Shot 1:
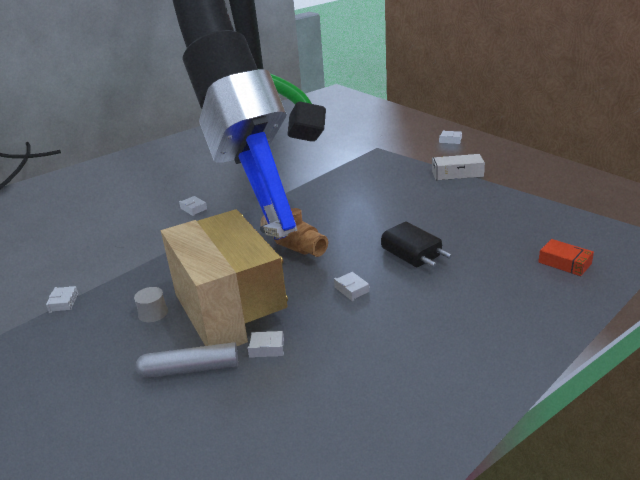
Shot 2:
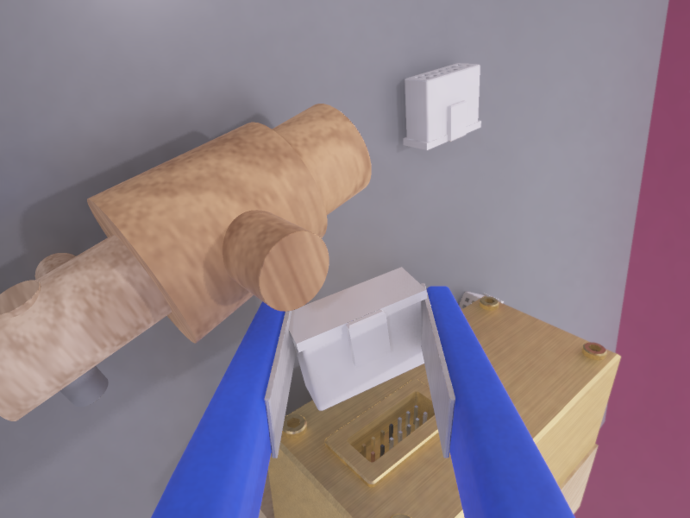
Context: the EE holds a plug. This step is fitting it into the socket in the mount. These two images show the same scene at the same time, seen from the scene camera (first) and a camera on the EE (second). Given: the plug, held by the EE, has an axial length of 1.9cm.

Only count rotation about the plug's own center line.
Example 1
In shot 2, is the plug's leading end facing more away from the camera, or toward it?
away

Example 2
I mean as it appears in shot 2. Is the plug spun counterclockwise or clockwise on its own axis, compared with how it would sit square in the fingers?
counterclockwise
